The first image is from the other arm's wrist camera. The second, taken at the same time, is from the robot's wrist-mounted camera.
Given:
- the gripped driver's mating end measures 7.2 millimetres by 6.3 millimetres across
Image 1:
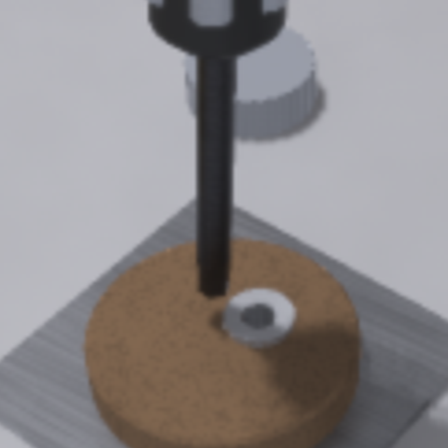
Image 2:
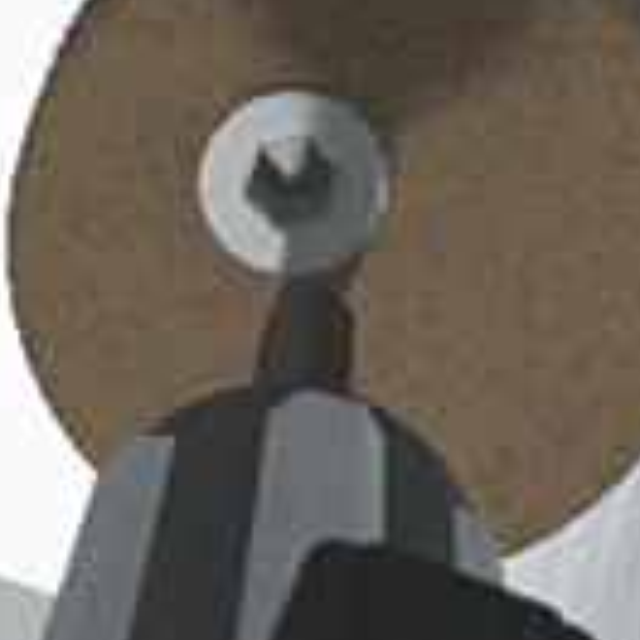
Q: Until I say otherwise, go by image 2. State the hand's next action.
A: Tilt the gripped driver's rear end 4° to the far side, pivoting on its leading end. Turn it 2° counterclockwise, as seen from its rear end. Shift the gripped driver 1 mm left and 9 mm to the near side. Then slide it straight in.
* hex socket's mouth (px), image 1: (258, 314)
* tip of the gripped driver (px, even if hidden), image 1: (213, 288)
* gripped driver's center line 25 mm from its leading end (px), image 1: (214, 201)
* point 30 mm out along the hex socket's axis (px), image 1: (253, 211)
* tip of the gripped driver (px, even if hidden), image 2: (309, 318)
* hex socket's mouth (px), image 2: (293, 184)
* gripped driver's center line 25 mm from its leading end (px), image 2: (301, 395)
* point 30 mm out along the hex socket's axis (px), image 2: (291, 287)
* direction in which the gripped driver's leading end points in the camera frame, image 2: [0.02, -0.18, 0.98]
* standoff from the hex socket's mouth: 6 mm
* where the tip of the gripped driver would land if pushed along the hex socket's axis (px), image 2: (309, 295)
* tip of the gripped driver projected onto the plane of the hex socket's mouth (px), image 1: (215, 309)
